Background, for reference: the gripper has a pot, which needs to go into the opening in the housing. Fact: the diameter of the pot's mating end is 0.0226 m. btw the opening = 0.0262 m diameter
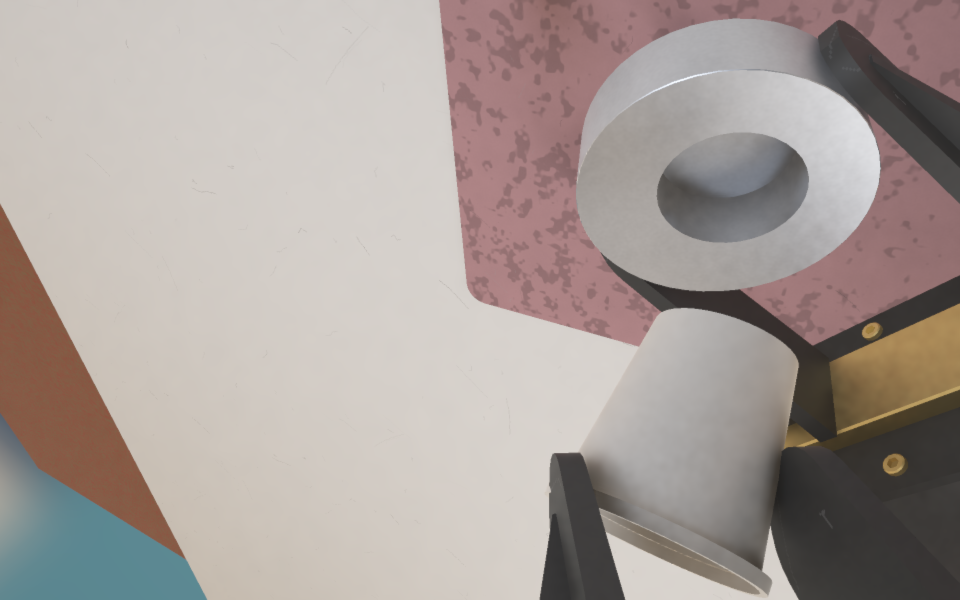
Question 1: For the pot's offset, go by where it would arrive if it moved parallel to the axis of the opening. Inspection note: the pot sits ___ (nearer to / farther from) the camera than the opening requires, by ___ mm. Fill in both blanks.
Farther from, 4.4 mm
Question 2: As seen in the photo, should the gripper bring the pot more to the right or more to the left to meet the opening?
It should bring it more to the right.
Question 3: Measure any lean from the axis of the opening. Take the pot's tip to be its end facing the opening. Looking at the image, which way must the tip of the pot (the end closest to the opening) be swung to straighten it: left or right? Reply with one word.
left
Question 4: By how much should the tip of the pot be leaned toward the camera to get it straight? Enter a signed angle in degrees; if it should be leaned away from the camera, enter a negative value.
-13°
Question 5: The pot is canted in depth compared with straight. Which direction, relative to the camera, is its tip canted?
Toward the camera
